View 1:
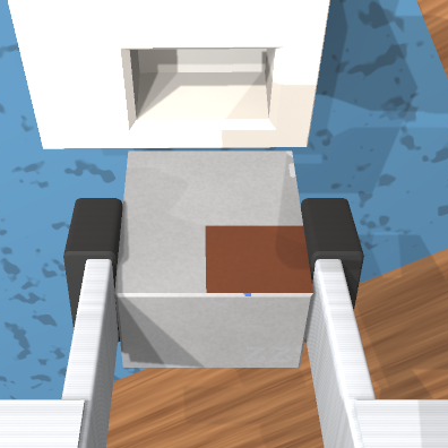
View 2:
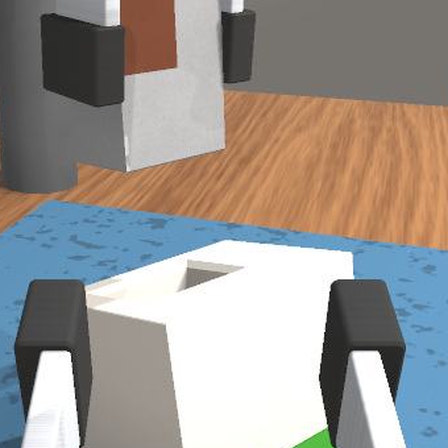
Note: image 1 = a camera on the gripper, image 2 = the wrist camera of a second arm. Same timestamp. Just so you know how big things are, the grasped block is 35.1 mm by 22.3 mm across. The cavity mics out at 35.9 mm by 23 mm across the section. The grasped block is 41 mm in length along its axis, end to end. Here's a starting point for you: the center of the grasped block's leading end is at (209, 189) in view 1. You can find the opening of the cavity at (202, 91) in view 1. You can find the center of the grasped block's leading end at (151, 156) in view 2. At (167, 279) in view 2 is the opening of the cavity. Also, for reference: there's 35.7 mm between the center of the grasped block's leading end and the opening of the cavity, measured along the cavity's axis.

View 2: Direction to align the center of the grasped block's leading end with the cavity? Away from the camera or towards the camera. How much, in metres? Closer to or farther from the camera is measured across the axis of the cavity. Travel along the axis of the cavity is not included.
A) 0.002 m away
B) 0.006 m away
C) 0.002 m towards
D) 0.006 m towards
A
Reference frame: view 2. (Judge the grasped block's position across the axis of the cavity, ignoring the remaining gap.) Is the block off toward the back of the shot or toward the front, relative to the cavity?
Toward the front
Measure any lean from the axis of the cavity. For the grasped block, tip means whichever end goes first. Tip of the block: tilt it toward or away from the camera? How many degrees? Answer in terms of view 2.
Toward, 5.5°
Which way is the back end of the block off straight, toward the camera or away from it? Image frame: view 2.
Toward the camera, by 5.5°.
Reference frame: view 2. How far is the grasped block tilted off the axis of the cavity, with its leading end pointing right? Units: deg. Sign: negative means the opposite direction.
-4.1
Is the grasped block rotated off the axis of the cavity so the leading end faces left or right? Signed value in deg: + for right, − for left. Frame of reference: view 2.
-4.1
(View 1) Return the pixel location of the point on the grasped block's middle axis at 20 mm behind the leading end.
(210, 252)
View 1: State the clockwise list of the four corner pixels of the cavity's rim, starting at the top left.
(129, 54), (276, 53), (269, 124), (136, 125)
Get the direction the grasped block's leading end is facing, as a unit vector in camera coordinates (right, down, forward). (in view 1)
[0.00, -0.72, 0.69]
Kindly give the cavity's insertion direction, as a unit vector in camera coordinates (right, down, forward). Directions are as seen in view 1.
[0.00, -0.80, 0.60]
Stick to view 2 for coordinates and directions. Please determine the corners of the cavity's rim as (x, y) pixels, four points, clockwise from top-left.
(94, 291), (185, 261), (238, 268), (145, 301)
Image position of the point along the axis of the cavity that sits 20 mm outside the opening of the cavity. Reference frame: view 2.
(158, 211)
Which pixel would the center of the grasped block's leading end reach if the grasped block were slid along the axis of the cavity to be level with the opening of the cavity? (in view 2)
(168, 281)
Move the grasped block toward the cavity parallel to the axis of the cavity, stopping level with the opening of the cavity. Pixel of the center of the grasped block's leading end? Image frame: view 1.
(207, 85)
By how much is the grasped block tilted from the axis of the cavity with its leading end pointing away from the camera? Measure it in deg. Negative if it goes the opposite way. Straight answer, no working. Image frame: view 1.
6.9
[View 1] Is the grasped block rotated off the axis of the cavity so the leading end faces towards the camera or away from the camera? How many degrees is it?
6.9° away
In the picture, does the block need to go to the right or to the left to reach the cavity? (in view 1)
It needs to go to the left.
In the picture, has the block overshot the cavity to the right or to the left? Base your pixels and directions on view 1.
It has overshot to the right.
